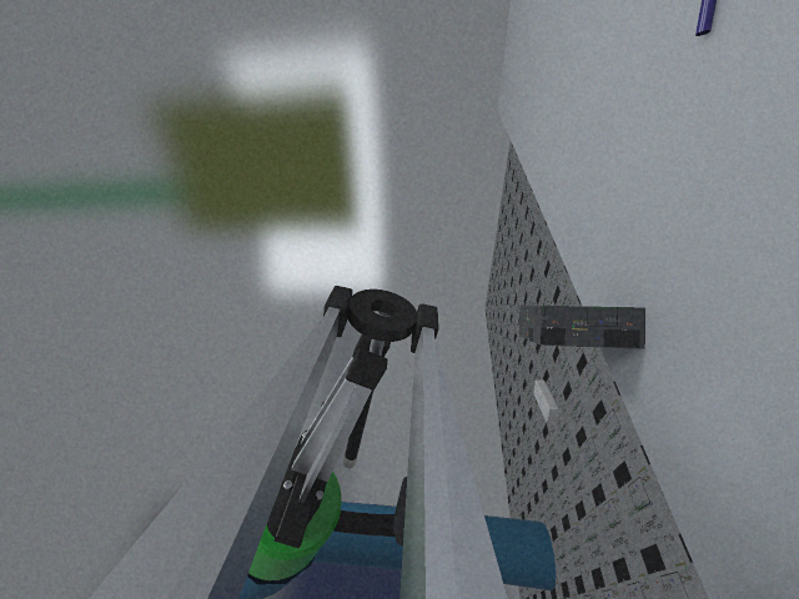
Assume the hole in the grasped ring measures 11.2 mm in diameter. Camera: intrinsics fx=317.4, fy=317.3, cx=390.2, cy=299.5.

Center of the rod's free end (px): (385, 311)
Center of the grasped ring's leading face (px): (380, 319)
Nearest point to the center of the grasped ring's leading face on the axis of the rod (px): (386, 307)
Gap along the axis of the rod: 2.3 mm
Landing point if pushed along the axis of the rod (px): (379, 323)
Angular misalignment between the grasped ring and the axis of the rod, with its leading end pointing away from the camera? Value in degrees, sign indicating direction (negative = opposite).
0
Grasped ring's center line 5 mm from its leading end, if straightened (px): (383, 309)
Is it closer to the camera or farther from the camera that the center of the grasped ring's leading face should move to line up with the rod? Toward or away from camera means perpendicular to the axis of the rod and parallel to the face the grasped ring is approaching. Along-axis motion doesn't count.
Farther
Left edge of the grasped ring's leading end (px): (347, 310)
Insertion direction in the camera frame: [-0.20, 0.83, 0.52]
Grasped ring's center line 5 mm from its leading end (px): (383, 309)
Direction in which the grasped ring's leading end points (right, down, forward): [-0.23, 0.82, 0.52]
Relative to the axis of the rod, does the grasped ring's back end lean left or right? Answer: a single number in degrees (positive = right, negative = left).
2
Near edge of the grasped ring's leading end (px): (375, 340)
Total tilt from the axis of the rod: 2°
